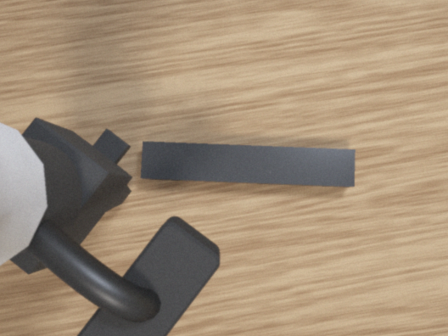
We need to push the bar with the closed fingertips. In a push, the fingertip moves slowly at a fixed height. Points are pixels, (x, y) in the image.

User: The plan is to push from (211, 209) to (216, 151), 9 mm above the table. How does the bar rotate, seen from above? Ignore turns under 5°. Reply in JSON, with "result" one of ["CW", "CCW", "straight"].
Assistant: {"result": "CW"}
